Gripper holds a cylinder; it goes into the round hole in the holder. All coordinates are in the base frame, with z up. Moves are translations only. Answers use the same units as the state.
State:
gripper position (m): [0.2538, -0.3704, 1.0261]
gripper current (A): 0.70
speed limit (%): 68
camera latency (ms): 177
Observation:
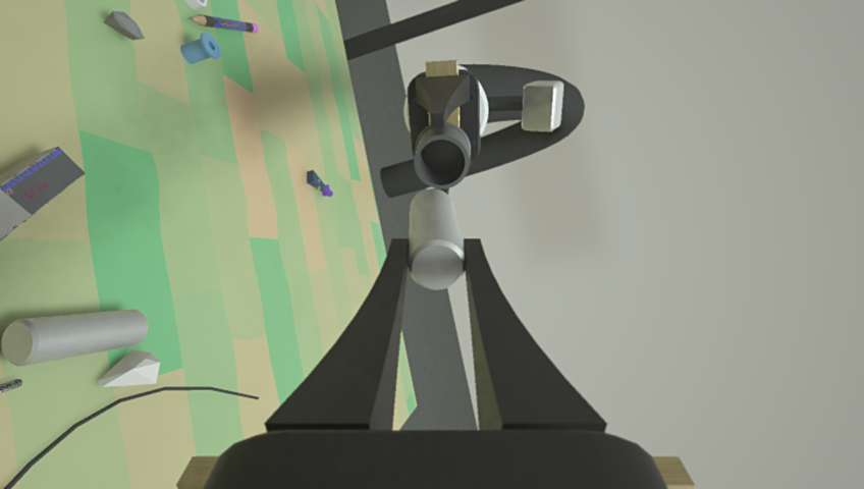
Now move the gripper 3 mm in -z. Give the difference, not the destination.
[0.0000, 0.0000, -0.0030]
